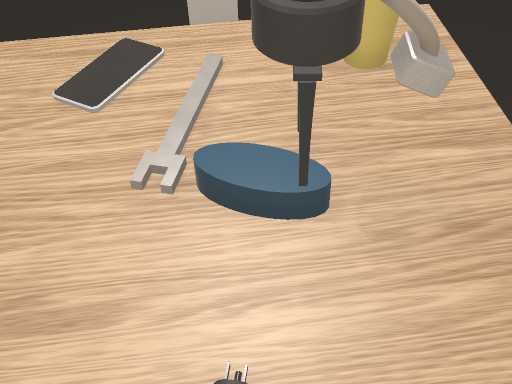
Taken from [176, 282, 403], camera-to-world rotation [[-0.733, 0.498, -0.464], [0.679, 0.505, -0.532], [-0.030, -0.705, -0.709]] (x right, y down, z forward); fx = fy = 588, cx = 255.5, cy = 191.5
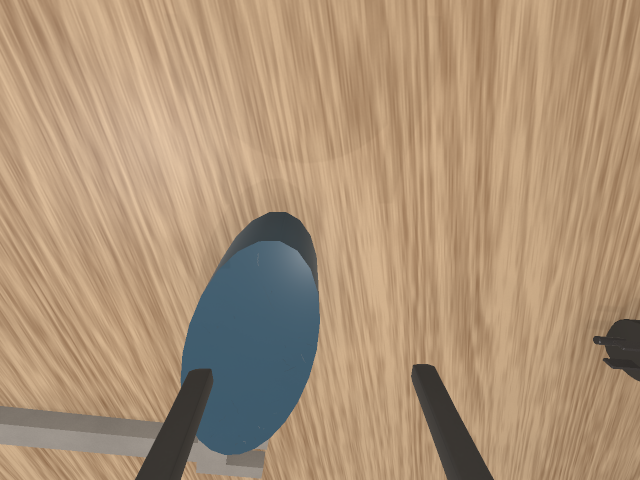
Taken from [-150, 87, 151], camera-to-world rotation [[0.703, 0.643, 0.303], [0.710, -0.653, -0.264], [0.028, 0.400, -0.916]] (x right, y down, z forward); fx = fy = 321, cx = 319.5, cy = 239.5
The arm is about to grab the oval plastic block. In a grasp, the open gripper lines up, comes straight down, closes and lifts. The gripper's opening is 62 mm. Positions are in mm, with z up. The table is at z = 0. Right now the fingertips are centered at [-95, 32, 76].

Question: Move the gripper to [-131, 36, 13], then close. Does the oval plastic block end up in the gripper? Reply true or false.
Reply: false
